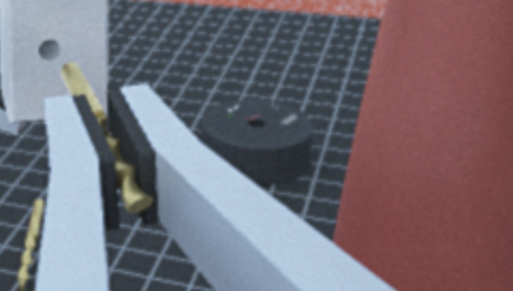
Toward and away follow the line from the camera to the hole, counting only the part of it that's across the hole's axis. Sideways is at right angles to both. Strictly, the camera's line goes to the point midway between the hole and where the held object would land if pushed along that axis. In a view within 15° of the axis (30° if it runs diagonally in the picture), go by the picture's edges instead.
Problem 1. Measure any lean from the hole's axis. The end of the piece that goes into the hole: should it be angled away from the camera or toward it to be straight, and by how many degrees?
Toward the camera, 2°

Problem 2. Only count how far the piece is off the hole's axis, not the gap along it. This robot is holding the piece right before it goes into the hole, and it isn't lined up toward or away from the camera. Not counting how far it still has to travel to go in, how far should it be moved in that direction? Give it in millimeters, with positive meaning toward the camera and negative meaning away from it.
+3 mm

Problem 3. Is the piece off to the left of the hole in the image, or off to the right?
It's off to the right.
